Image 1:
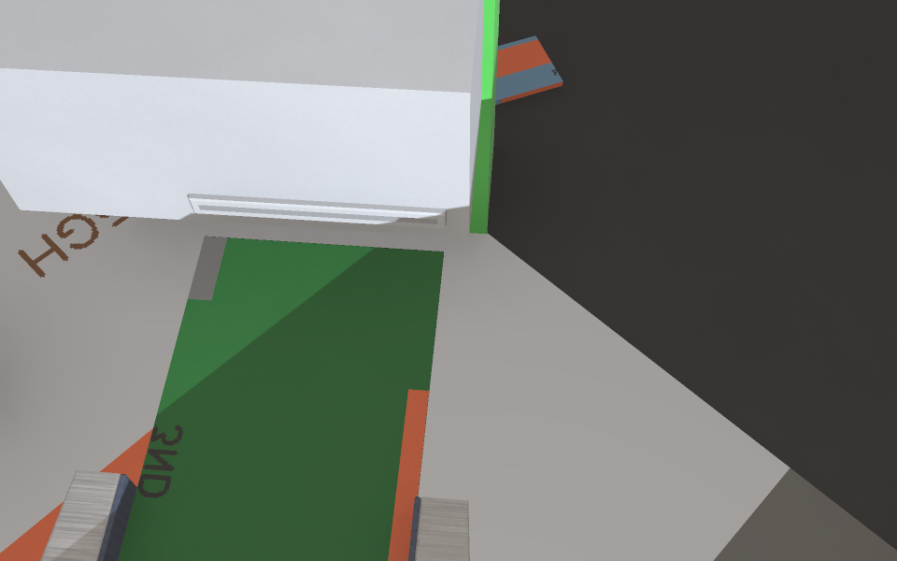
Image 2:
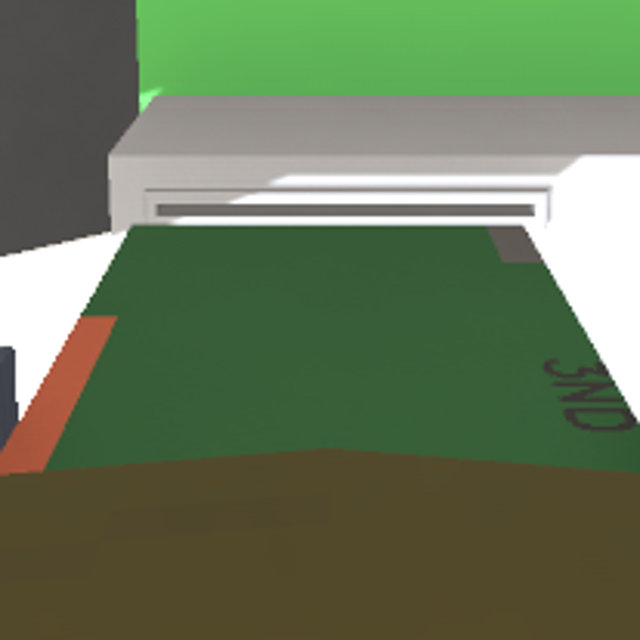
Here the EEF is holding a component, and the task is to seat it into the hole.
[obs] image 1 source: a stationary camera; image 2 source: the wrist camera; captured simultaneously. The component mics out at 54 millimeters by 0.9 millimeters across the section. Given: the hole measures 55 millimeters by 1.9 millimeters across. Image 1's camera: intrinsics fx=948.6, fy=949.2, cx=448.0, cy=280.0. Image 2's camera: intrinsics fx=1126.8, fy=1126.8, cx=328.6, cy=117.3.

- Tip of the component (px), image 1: (323, 244)
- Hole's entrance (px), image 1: (317, 214)
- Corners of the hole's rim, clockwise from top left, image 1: (200, 205), (435, 219), (435, 224), (202, 209)
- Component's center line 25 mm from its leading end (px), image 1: (305, 343)
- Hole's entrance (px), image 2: (346, 210)
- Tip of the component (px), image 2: (327, 227)
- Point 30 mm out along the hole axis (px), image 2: (349, 285)
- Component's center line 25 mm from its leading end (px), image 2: (327, 291)
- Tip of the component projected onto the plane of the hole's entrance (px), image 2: (327, 210)
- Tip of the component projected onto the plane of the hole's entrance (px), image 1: (329, 215)
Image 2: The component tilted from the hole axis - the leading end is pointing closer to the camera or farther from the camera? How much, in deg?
1° farther
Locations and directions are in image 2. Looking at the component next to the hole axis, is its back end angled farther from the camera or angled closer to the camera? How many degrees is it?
1° closer
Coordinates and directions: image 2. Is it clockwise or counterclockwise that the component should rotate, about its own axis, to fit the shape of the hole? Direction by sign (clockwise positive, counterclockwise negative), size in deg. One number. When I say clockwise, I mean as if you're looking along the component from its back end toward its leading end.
0
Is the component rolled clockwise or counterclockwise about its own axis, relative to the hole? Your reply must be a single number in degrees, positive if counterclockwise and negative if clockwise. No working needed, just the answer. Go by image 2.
0
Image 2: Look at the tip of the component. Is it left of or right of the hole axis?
Left
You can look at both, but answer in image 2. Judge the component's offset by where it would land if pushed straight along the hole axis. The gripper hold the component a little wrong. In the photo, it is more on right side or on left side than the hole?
Left side
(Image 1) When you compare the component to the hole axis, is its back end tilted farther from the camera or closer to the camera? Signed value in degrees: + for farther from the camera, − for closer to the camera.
+1
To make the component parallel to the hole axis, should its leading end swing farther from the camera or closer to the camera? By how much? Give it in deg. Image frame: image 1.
1° farther
